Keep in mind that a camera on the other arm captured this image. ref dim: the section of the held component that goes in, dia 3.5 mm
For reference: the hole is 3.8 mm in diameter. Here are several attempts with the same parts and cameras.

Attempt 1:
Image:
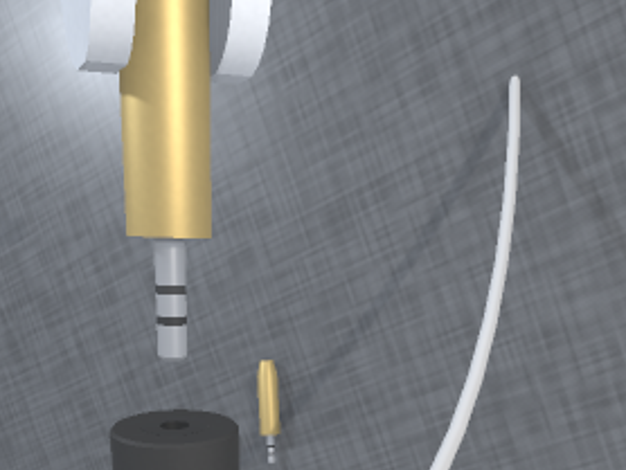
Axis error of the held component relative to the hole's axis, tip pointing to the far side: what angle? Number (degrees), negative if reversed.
-1

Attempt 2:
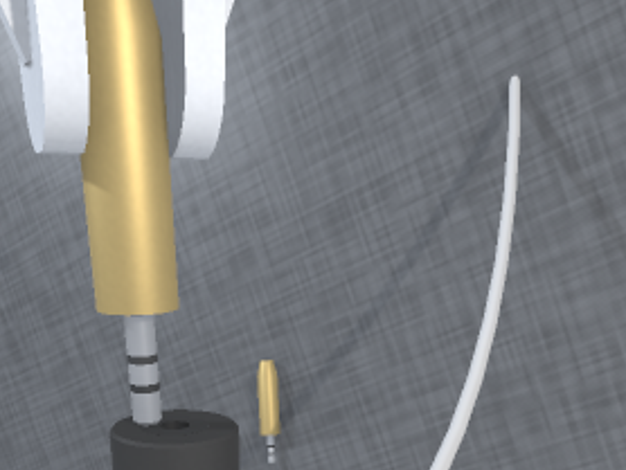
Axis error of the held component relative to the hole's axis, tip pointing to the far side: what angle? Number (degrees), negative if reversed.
1

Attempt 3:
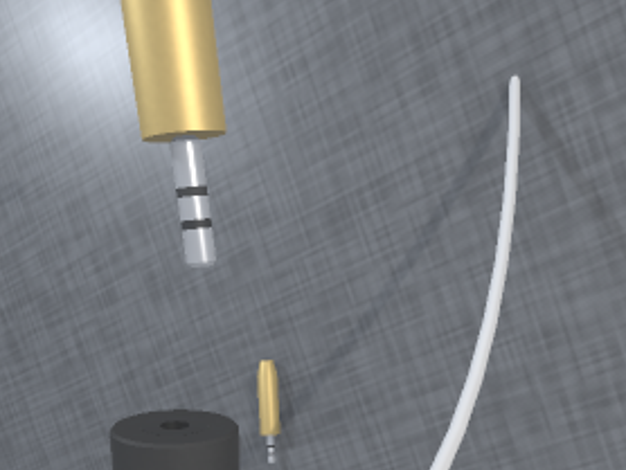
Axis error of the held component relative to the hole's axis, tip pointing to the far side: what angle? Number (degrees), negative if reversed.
-2

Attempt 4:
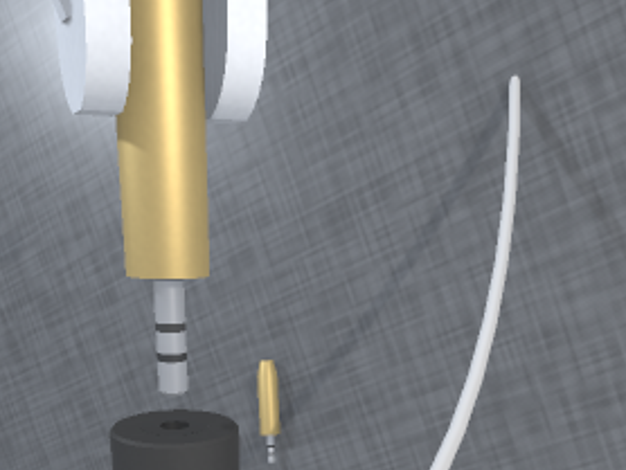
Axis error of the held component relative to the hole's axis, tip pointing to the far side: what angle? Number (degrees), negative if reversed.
0

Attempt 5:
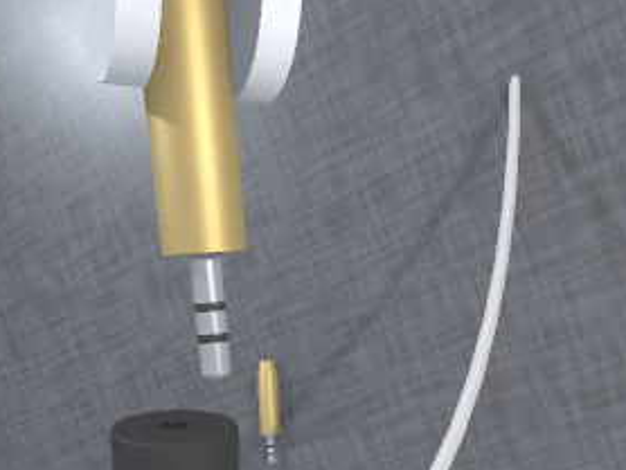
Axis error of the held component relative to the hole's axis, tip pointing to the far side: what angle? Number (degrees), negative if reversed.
-5

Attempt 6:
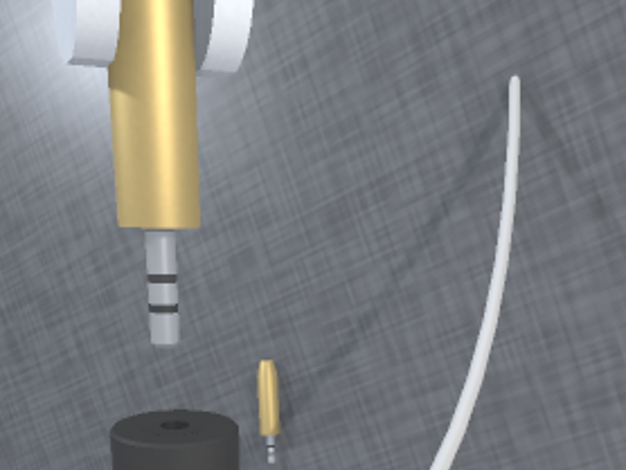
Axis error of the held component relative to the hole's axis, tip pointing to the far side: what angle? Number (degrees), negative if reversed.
0

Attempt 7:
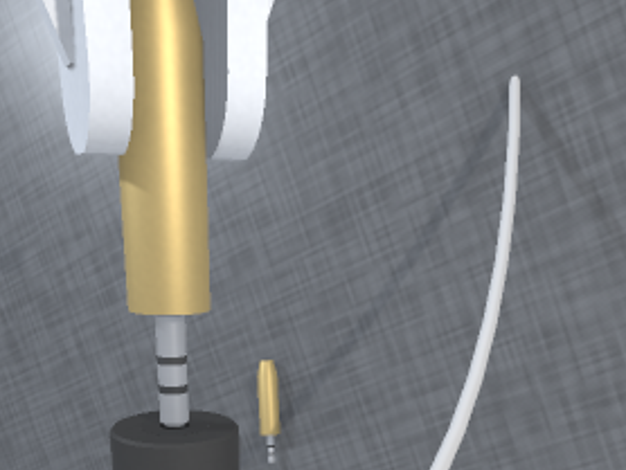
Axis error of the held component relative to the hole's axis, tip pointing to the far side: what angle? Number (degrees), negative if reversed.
0

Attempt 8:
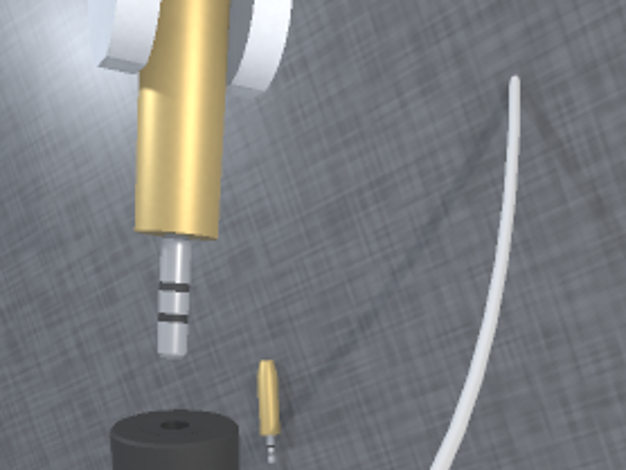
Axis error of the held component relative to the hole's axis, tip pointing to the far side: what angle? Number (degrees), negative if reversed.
-6
